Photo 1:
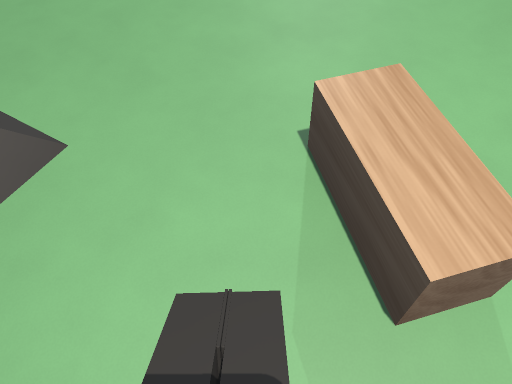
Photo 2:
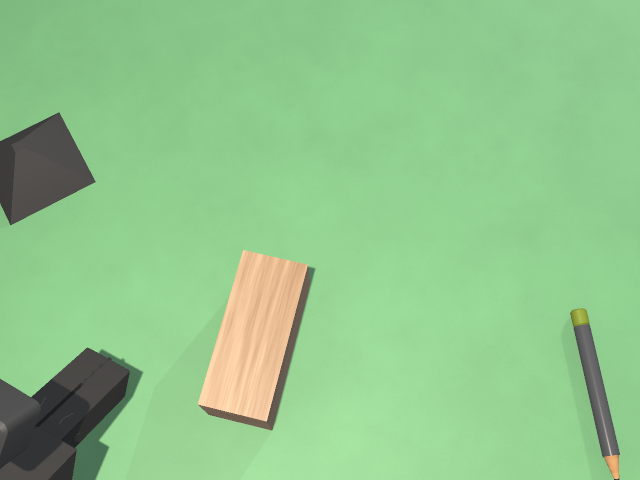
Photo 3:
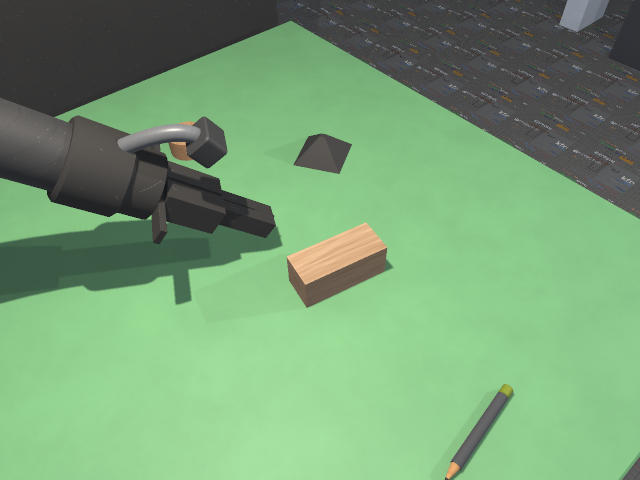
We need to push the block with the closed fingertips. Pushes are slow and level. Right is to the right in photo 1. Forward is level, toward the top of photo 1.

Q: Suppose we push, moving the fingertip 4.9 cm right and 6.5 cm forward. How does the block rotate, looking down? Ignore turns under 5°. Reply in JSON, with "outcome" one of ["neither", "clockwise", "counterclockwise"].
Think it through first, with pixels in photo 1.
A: The push goes from (230, 320) to (370, 143).
In photo 1, it goes mostly up.
The center of mass is at (398, 183). Projected to the push's height, it's at (406, 162).
The push's line passes left of the center of mass.
Pushing up, left of the center of mass, turns it clockwise.
Answer: {"outcome": "clockwise"}
